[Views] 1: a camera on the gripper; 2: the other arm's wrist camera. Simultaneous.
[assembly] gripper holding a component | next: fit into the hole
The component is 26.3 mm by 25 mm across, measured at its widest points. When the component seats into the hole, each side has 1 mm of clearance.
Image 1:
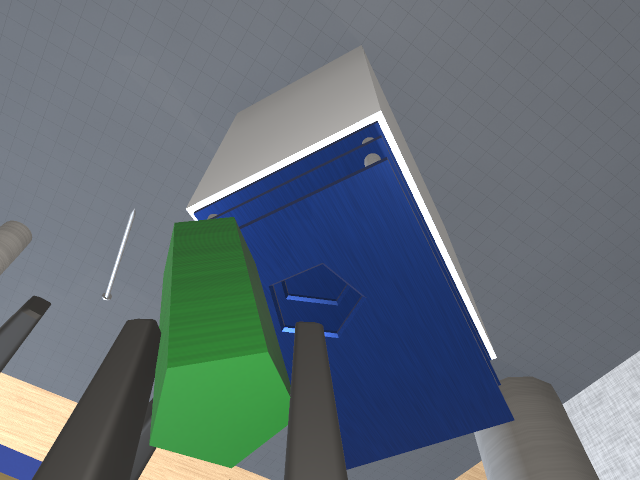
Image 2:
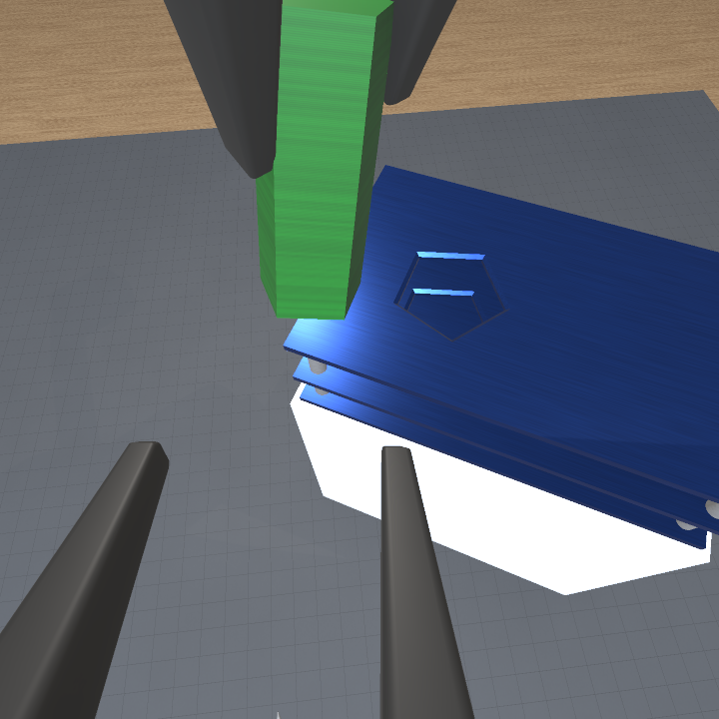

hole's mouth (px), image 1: (315, 304)
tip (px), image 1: (208, 255)
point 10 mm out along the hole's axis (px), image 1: (314, 325)
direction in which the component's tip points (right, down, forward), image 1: [-0.25, -0.40, 0.88]
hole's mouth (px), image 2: (451, 290)
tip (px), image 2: (311, 290)
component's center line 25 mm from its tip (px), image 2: (314, 200)
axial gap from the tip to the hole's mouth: 4.7 mm
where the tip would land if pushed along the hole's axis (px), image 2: (313, 301)
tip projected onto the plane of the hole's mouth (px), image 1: (212, 246)
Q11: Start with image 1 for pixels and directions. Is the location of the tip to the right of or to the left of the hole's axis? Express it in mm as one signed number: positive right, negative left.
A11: -34.3
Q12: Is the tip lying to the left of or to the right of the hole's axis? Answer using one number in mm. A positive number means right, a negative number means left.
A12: -34.3
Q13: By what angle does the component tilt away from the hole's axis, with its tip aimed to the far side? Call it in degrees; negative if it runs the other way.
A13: 10.4
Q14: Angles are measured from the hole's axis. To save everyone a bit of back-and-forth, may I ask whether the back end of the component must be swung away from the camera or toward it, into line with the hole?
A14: Away
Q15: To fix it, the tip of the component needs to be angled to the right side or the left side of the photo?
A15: It needs to be angled to the right side.
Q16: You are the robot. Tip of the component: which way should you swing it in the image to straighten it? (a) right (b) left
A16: a
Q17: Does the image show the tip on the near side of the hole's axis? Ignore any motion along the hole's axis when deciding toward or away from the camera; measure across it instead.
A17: yes
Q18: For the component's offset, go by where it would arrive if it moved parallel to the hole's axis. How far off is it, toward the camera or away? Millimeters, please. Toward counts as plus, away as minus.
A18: +14.4 mm
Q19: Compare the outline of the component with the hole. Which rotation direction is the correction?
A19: Counterclockwise
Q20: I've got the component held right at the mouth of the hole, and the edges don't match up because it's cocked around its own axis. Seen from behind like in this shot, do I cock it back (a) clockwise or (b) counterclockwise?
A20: b
